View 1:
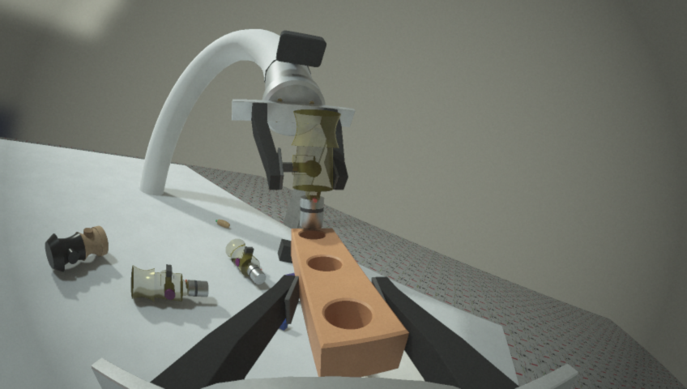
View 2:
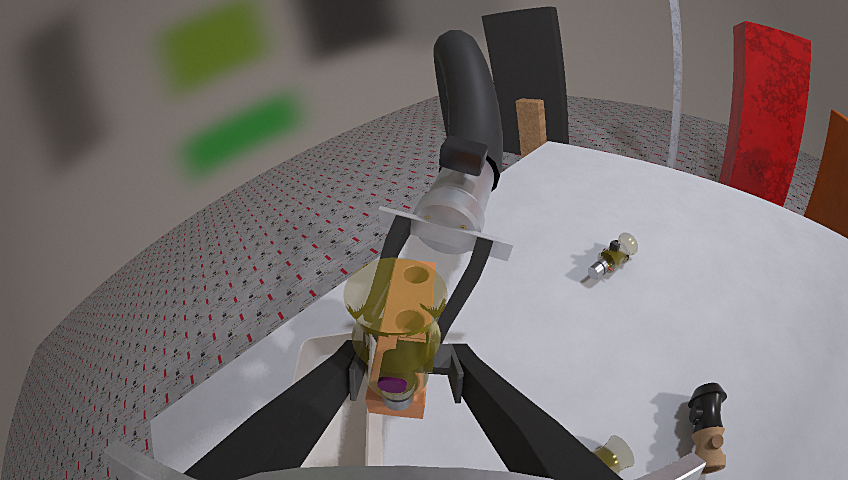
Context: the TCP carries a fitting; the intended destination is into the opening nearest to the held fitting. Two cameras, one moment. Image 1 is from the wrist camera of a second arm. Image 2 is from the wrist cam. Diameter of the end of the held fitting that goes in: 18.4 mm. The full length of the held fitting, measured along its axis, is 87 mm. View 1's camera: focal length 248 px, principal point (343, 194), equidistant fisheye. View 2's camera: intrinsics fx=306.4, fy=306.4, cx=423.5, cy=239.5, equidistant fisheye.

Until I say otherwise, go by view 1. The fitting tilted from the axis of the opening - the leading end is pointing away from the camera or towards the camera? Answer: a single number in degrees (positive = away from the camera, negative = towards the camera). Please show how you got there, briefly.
If it were straight, the fitting would be seen about 72° from end-on
It's seen about 72° from end-on
Its tail end leans 72 - 72 = 0°
So: 0
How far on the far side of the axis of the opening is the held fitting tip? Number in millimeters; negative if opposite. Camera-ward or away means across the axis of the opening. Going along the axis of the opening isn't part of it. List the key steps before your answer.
View 1: leading end at (311, 225), opening at (312, 234)
View 2: leading end at (397, 396), opening at (401, 380)
Let g be the gap along the axis, d the offset away from view 1's camera, and s the offset to the right in view 1
s ≈ -1.1 mm
In view 1 it looks 6.5 mm out along the axis: 0.94 g + 0.35 d = 6.5
In view 2 it looks -9.2 mm out along the axis: 0.46 g - 0.86 d + 0.25 s = -9.2
Solving: g = 2.5 mm, d = 11.7 mm
So: 11.7
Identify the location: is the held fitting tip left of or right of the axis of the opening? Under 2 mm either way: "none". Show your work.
Leading end at (311, 225), opening at (312, 234)
Gap along the axis ≈ 2.6 mm
Pushed straight in, it lands at (311, 228)
Its miss has a component of 1.4 px left
Scale that way ≈ 1.29 px/mm
Offset = 1.4 / 1.29 = 1.1 mm
So: none
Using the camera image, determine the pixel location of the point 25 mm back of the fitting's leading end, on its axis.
(312, 194)
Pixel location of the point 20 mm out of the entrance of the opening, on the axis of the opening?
(313, 208)
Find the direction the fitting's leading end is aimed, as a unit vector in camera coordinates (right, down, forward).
[-0.07, 0.98, 0.19]
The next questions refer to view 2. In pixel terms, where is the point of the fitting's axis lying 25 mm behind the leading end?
(397, 376)
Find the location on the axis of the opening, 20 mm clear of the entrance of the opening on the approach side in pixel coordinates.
(401, 364)
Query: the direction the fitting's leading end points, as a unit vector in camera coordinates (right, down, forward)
[-0.06, 0.80, 0.59]
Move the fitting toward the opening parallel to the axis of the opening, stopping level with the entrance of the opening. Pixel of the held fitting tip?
(397, 398)
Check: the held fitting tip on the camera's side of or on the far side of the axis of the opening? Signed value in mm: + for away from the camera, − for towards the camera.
-11.6
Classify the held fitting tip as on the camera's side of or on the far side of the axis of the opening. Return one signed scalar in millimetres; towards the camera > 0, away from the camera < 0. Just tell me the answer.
11.6
